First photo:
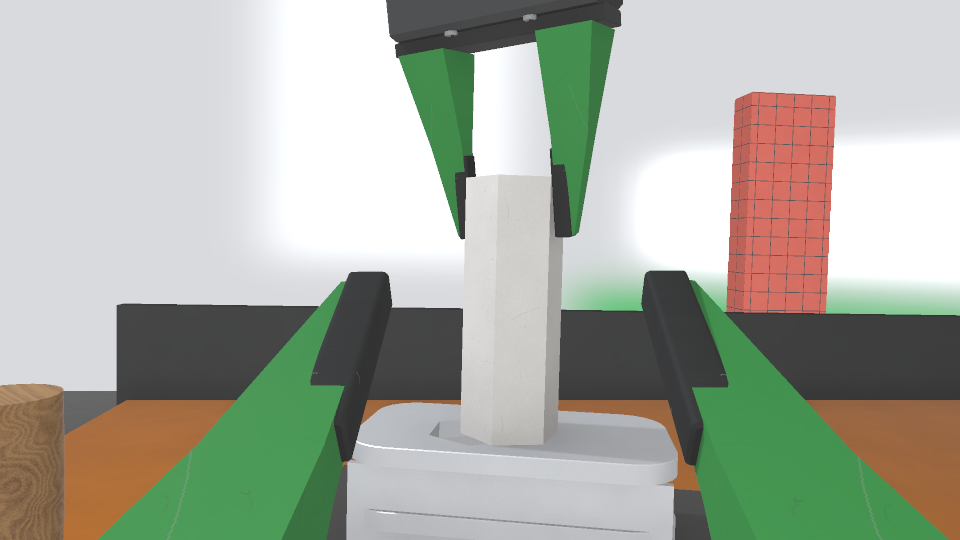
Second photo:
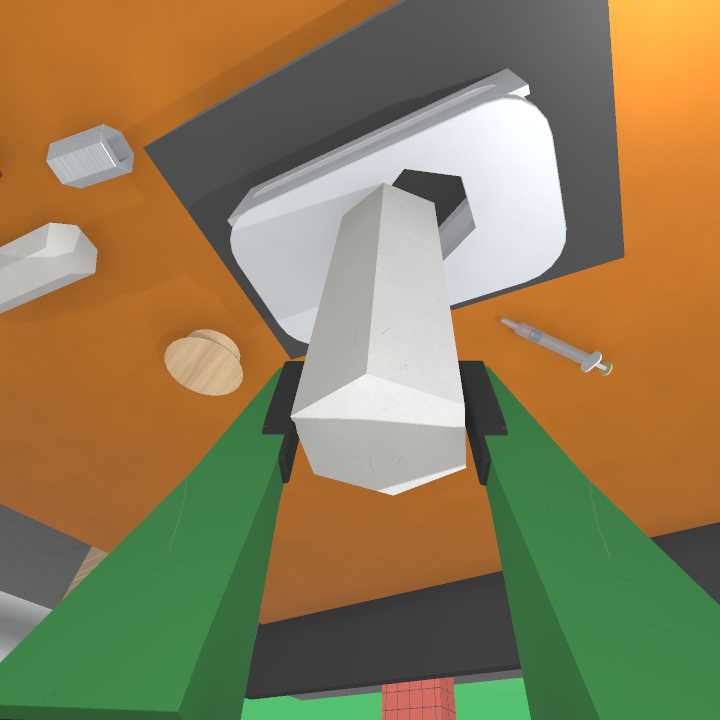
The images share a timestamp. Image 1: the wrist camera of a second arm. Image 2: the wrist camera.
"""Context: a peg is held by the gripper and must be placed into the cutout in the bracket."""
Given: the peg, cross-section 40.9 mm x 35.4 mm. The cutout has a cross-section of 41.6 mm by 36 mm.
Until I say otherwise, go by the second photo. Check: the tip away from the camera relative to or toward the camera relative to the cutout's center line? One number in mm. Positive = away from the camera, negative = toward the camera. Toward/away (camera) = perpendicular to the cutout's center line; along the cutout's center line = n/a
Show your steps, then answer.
The second photo: tip at (390, 234), cutout at (422, 220)
The first photo: tip at (509, 432), cutout at (476, 430)
Let g be the gap along the axis, d the offset away from the second photo's camera, and s the offset to the right in the second photo
s ≈ -12.6 mm
In the second photo it looks 3.5 mm out along the axis: 0.39 g + 0.92 d + 0.08 s = 3.5
In the first photo it looks -0.2 mm out along the axis: 0.96 g + 0.25 d + 0.12 s = -0.2
Solving: g = 0.1 mm, d = 4.9 mm
=> 4.9

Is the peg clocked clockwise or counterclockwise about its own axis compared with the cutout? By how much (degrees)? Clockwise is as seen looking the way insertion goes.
clockwise, 14°

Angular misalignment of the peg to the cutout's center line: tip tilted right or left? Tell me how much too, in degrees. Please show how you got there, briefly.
Tip at (390, 234)
50 mm back along its center line: (387, 304)
If it were straight, that would be at (387, 304)
The difference has a component of 0.0 px left
At about 3.22 px/mm, that's 0.0 / 3.22 = 0.0 mm
Its tail end leans asin(0.0 / 50) = 0° that way
=> 0°

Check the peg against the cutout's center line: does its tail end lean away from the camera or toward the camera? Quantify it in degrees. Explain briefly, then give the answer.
Tip at (390, 234)
50 mm back along its center line: (387, 304)
If it were straight, that would be at (387, 304)
The difference has a component of 0.0 px away from the camera
At about 2.71 px/mm, that's 0.0 / 2.71 = 0.0 mm
Its tail end leans asin(0.0 / 50) = 0° that way
=> 0°
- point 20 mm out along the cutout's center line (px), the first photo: (478, 383)
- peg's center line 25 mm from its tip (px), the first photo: (510, 372)
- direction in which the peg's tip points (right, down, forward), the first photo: [-0.02, 1.00, 0.04]
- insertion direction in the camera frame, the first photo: [-0.02, 1.00, 0.04]
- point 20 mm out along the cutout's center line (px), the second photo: (424, 243)
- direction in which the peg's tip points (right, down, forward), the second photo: [0.07, -0.65, 0.75]
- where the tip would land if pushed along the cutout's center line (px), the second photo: (390, 234)
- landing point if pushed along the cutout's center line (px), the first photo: (509, 432)
